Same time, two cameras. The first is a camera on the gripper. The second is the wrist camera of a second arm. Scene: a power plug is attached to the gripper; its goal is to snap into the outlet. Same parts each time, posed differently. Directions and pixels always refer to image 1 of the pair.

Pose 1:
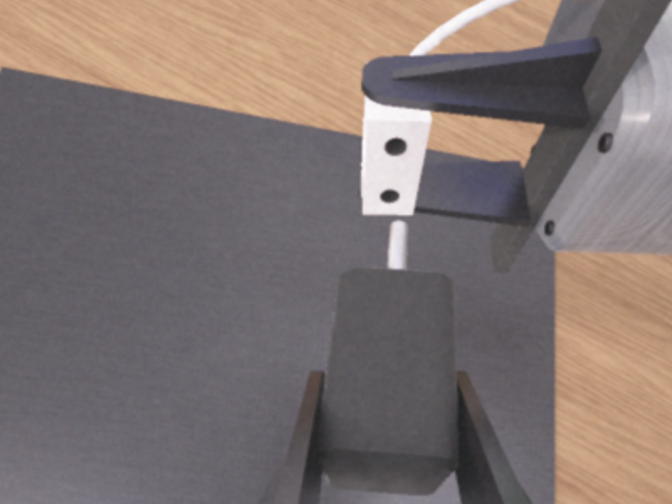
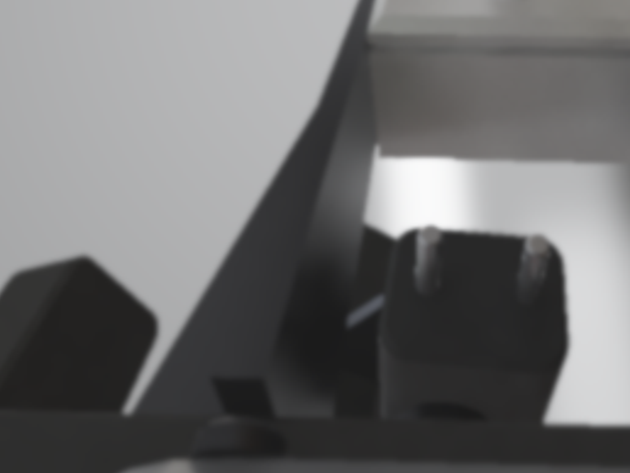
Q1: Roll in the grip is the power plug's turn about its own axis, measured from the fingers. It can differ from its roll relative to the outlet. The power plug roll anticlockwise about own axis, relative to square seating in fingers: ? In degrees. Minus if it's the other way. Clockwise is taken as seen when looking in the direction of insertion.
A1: -0.1
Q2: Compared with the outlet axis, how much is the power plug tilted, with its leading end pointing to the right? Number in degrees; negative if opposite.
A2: 4.3
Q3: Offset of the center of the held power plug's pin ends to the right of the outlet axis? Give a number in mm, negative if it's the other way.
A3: 0.4
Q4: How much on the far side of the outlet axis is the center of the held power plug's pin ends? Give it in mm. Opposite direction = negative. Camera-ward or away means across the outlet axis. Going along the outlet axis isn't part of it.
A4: -2.3
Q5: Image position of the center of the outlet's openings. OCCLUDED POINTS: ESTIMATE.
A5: (392, 173)

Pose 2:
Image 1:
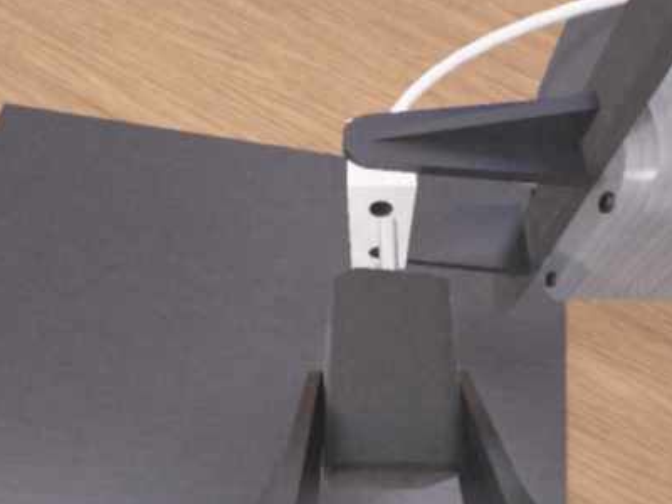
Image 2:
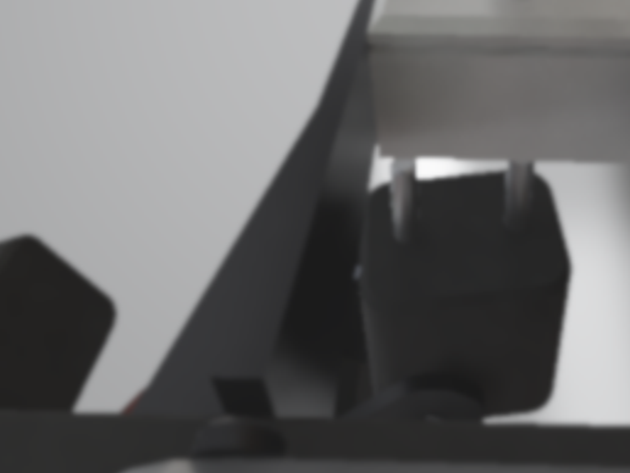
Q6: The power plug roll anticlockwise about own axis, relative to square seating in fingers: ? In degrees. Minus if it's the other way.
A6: -7.9
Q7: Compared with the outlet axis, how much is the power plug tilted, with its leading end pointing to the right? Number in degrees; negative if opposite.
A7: 0.0
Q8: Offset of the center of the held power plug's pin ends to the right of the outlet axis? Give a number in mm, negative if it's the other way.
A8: 0.3
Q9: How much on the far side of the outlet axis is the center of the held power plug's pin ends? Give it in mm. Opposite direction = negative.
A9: -6.2
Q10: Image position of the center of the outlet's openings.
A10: (379, 232)

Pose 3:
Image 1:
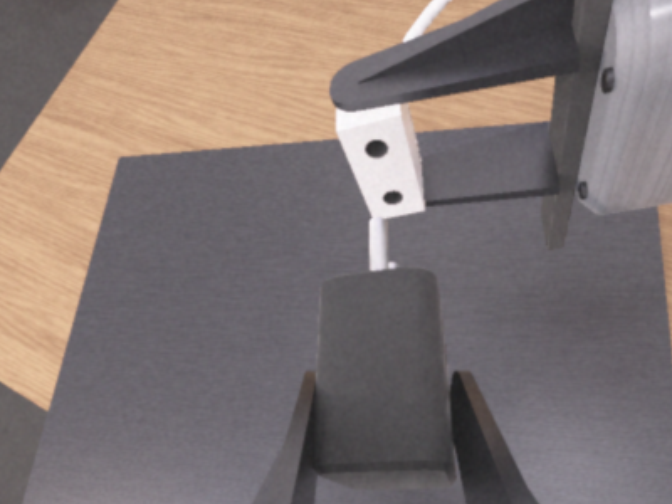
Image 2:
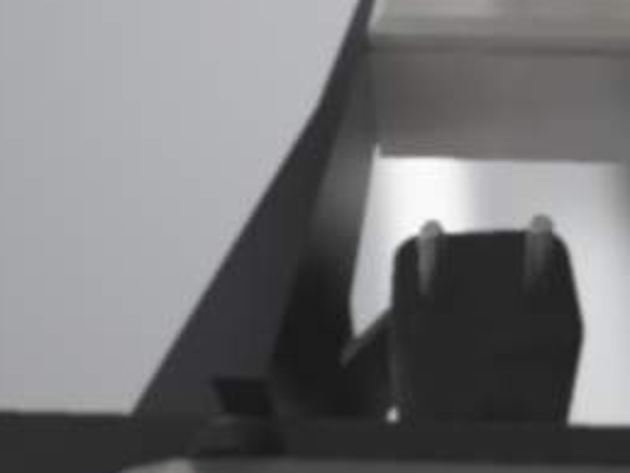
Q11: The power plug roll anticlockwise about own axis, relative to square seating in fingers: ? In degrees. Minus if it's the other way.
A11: 12.4
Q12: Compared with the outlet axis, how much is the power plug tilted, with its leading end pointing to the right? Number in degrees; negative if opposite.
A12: 0.0
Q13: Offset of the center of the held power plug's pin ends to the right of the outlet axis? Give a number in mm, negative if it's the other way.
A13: -0.4
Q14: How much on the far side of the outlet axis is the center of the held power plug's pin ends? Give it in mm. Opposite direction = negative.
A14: -2.0
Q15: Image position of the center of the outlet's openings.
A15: (385, 175)
